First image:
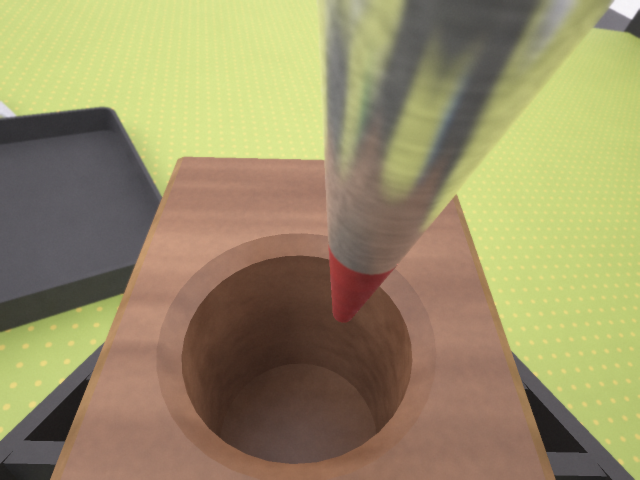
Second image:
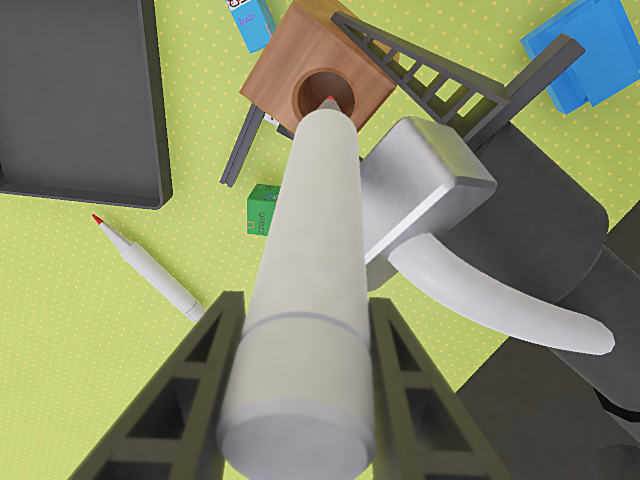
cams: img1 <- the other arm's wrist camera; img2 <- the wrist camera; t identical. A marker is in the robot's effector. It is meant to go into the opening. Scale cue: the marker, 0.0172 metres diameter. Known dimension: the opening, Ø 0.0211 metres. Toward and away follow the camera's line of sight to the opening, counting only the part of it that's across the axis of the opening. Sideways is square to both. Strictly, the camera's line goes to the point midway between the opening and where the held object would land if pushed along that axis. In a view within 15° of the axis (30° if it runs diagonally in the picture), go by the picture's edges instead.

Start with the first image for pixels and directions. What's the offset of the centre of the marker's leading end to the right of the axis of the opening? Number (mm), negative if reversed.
+4
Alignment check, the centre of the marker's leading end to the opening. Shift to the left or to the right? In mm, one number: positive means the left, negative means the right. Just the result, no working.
+4
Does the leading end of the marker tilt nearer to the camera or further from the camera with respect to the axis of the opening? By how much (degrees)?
4.4 degrees further
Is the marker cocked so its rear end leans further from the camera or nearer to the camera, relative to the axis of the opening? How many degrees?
4.4 degrees nearer
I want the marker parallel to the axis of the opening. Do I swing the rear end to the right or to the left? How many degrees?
5.3 degrees left
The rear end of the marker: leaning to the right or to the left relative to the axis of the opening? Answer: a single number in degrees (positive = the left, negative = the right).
-5.3
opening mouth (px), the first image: x=297, y=330
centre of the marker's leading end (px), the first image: x=342, y=313
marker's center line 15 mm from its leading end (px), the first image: x=385, y=184
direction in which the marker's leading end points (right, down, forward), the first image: [-0.11, 0.63, 0.77]
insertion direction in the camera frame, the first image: [-0.02, 0.70, 0.72]
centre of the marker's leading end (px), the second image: x=330, y=98
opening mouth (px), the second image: x=325, y=103
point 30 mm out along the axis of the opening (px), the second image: x=309, y=135
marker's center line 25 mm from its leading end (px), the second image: x=327, y=122
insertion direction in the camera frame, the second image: [0.18, -0.58, 0.79]
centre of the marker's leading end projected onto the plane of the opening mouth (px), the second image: x=331, y=95
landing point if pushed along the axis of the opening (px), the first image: x=340, y=333
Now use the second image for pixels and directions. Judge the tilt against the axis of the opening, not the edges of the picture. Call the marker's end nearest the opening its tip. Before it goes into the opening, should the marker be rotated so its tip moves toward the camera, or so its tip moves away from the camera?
It should be rotated so its tip moves toward the camera.
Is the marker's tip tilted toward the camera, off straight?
No.
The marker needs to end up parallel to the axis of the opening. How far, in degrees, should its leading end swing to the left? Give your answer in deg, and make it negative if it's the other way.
-5.6
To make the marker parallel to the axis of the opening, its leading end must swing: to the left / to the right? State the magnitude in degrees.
5.6 degrees right
